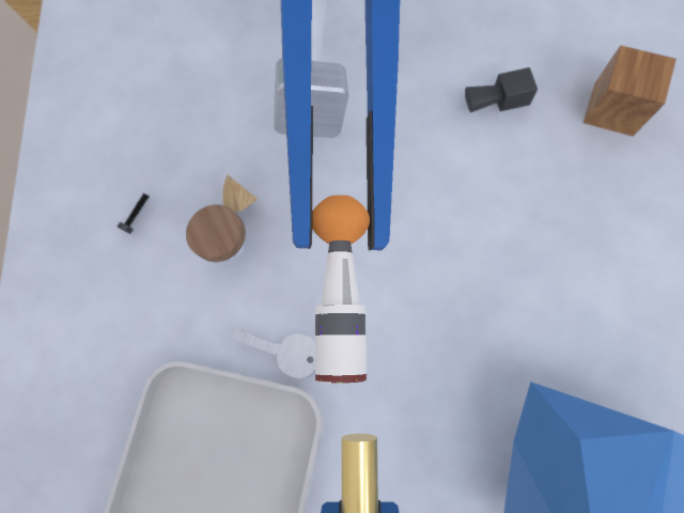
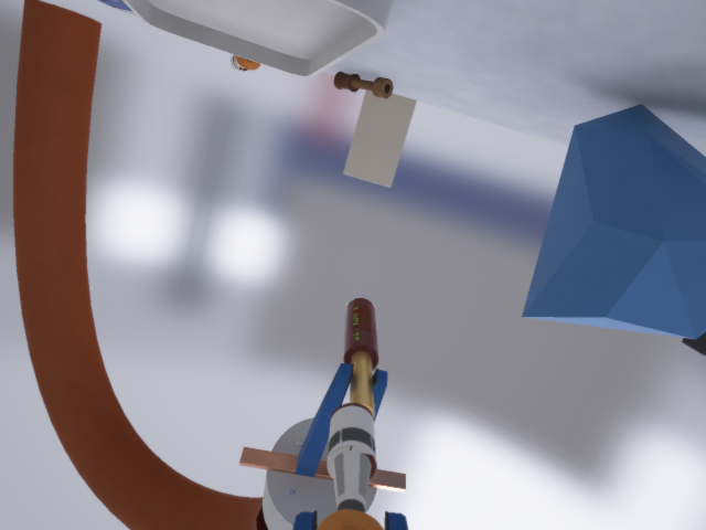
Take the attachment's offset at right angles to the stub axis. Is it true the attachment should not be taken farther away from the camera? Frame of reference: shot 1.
Yes
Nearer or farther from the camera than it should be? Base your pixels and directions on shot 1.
farther
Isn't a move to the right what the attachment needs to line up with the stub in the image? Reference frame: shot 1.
Yes
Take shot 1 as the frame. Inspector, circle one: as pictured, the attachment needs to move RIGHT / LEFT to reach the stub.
Right
